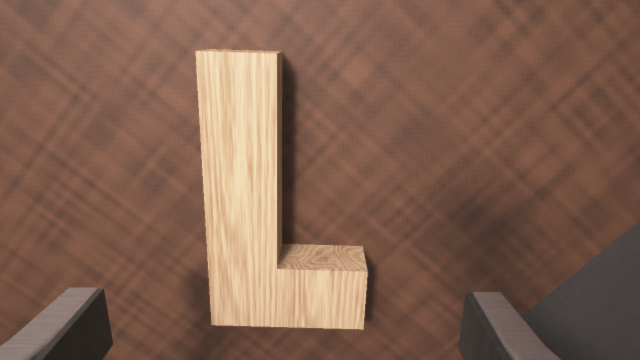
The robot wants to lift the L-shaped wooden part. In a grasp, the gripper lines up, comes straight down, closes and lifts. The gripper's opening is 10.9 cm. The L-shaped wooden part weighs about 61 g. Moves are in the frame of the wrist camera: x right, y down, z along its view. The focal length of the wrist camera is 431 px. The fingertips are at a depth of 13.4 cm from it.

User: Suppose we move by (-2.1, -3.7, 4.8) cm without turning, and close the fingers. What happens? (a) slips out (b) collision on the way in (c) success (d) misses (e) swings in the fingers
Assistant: c
